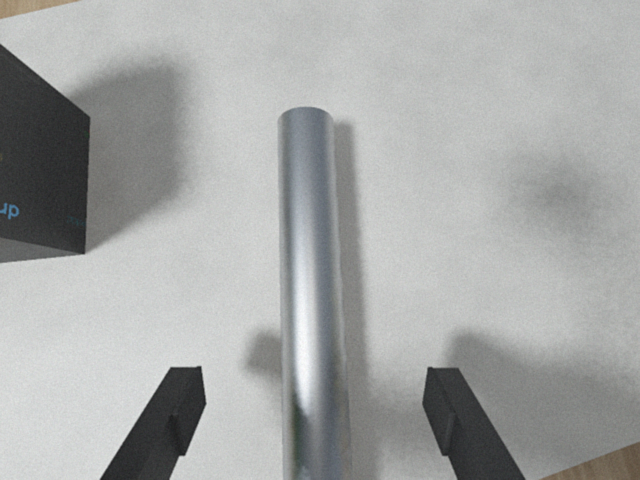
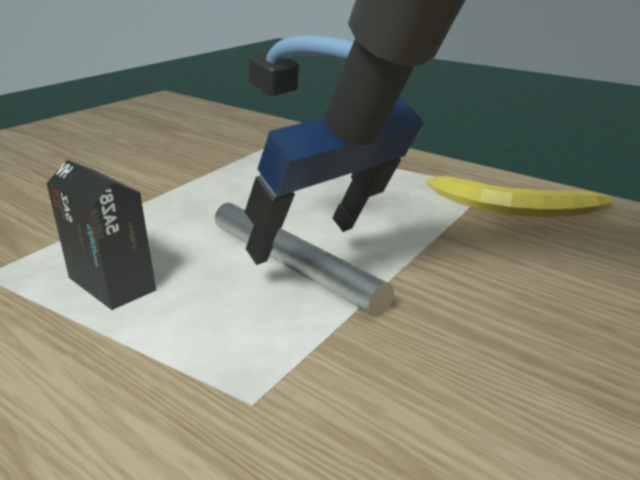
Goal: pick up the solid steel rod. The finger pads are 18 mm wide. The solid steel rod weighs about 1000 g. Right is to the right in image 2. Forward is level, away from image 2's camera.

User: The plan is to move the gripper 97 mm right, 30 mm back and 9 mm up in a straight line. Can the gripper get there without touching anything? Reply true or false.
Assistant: true
